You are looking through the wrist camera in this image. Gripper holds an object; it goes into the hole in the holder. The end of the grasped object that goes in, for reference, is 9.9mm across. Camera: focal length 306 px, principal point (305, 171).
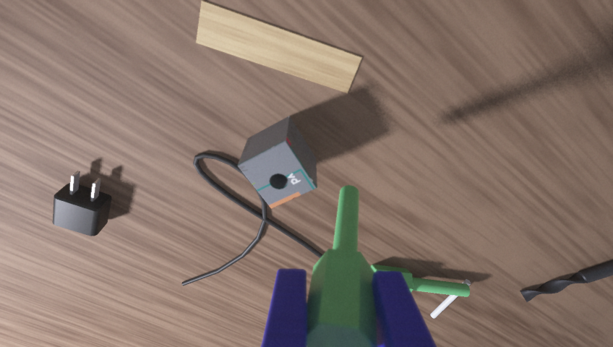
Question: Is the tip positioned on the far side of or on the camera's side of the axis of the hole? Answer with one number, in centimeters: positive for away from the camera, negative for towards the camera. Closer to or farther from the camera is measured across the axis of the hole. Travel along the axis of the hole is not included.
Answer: 0.2

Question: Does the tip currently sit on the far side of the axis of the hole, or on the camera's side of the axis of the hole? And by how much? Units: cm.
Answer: Far side, 0.2 cm

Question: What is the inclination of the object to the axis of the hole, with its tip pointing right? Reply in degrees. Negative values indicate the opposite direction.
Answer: 9

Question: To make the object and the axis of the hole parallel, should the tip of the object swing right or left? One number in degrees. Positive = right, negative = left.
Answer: -9
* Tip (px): (349, 193)
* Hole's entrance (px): (278, 181)
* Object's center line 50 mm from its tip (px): (343, 269)
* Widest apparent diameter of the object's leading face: 19 px
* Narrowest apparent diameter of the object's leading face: 16 px
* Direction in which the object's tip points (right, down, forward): [0.17, -0.51, 0.84]
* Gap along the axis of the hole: 1.0 cm
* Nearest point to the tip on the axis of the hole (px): (277, 192)
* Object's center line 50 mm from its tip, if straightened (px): (364, 271)
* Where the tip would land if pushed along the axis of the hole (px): (347, 182)
